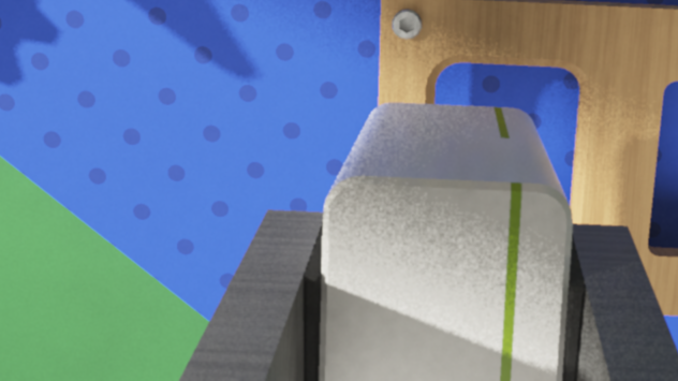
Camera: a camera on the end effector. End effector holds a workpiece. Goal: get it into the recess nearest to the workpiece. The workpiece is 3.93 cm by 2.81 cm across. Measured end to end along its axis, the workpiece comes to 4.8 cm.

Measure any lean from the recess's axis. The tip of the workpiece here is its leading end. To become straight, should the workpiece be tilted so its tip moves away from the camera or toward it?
It should be tilted so its tip moves toward the camera.
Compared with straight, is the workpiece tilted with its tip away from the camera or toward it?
It's tilted with its tip away from the camera.
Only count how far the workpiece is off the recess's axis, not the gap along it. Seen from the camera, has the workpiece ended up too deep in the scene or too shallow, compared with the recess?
Too shallow
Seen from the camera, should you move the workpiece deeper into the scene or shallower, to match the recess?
Deeper
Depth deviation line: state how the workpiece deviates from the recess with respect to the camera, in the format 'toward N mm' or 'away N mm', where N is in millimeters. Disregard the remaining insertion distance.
toward 4 mm
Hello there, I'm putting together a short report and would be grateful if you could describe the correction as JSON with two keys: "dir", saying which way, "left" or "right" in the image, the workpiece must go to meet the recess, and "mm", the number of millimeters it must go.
{"dir": "right", "mm": 11}
